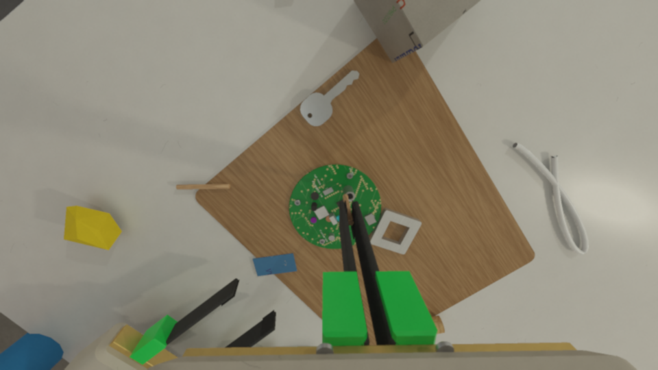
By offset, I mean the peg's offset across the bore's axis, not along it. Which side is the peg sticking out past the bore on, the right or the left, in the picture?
left
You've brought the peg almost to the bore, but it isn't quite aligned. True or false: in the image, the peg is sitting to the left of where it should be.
True
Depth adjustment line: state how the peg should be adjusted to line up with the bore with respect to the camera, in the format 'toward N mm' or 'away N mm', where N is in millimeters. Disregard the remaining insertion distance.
away 1.4 mm
